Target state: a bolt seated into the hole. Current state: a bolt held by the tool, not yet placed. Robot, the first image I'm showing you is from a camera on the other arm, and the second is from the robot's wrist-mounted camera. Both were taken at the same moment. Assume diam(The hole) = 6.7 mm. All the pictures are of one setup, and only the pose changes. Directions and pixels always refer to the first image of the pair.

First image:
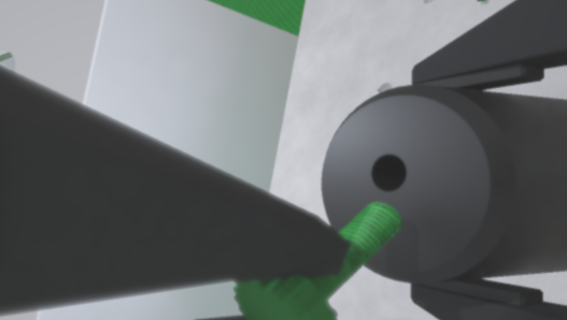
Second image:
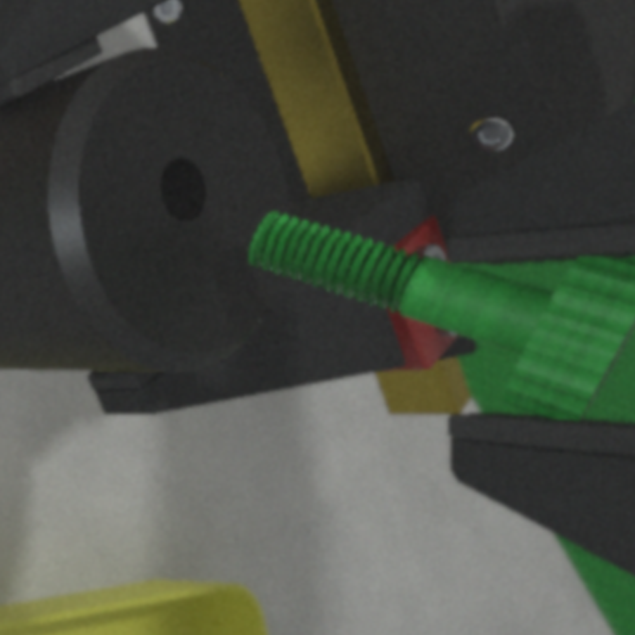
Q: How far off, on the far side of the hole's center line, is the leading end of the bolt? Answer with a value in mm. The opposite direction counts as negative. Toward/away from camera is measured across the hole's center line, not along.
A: -3
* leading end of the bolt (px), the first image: [384, 216]
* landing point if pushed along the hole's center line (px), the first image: [403, 216]
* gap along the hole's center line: 4 mm

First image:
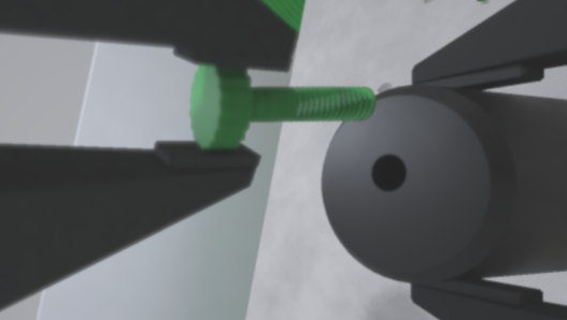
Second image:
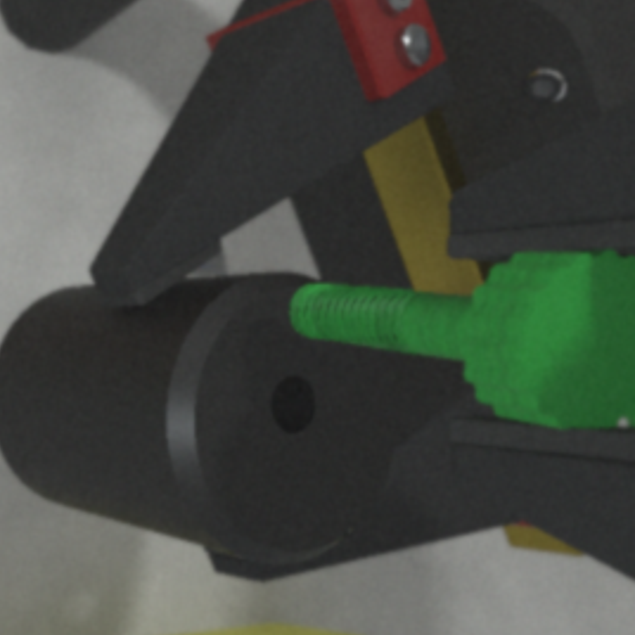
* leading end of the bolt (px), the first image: [363, 103]
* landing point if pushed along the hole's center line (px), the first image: [392, 106]
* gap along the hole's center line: 6 mm
